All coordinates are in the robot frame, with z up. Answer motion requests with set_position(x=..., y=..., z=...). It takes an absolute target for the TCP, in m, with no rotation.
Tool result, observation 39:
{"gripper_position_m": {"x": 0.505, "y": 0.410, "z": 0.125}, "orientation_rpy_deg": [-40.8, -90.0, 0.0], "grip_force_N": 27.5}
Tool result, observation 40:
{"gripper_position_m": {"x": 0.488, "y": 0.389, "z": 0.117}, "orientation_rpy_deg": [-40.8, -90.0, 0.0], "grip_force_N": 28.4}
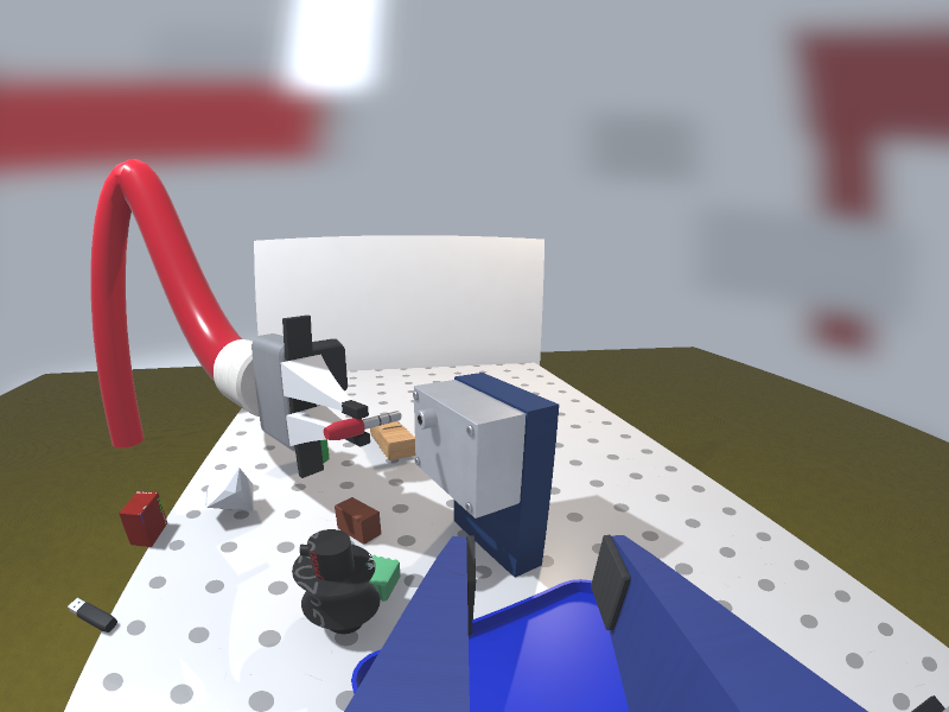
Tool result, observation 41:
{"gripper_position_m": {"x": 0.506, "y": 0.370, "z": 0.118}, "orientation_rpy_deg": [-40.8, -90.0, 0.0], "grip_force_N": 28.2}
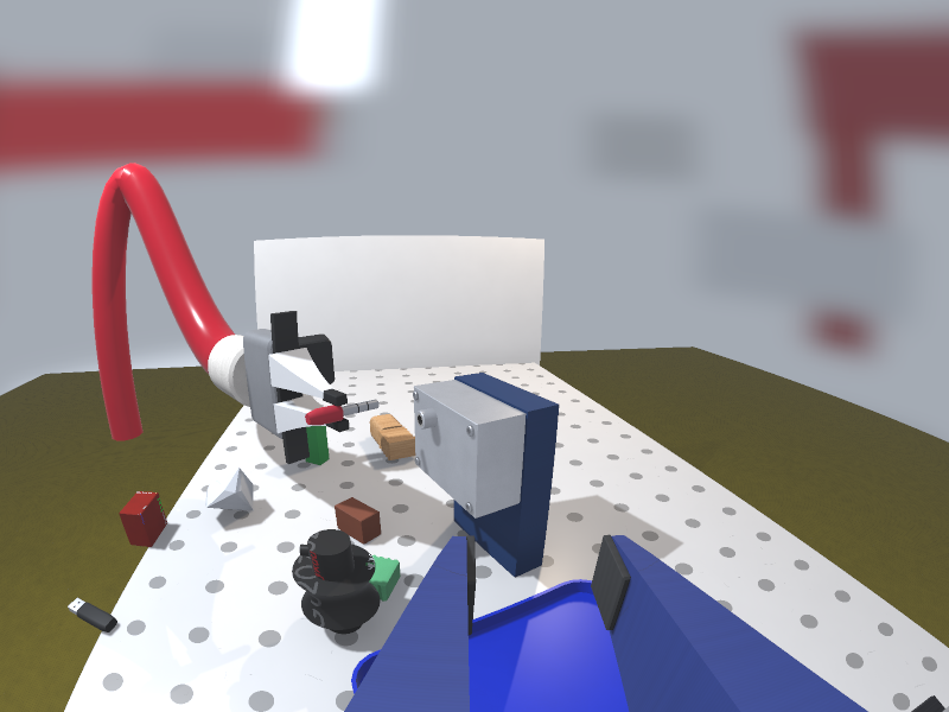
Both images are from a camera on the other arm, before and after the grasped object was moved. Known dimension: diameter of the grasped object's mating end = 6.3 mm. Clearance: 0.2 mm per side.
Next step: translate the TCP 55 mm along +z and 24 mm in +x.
set_position(x=0.530, y=0.370, z=0.173)
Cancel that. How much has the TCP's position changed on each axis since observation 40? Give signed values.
{"x": 0.018, "y": -0.019, "z": 0.001}
